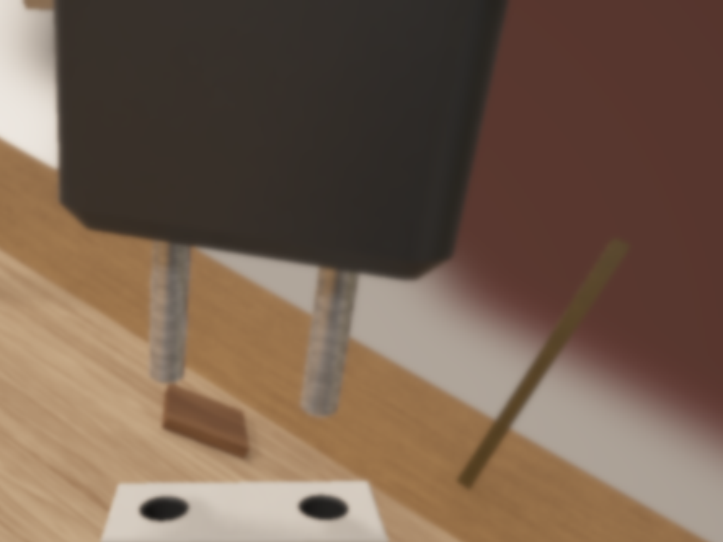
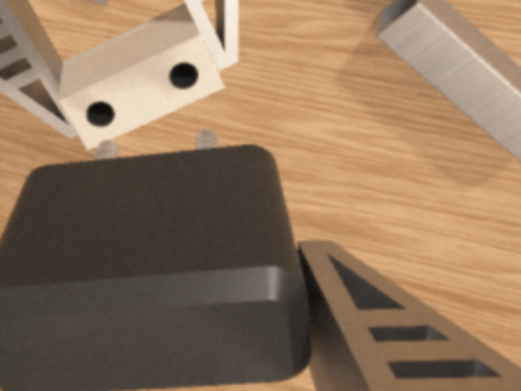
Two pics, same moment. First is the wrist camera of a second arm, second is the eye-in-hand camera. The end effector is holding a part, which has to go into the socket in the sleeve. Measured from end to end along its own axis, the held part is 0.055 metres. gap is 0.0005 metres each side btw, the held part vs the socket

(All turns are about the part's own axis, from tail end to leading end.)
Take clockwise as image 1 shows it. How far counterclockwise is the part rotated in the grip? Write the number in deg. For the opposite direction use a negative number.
7
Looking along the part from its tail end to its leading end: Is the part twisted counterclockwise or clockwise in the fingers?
counterclockwise
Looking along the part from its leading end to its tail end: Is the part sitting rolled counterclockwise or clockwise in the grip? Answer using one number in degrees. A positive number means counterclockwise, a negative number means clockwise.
-7
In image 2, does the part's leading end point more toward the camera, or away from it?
away
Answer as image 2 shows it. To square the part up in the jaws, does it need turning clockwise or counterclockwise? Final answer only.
clockwise
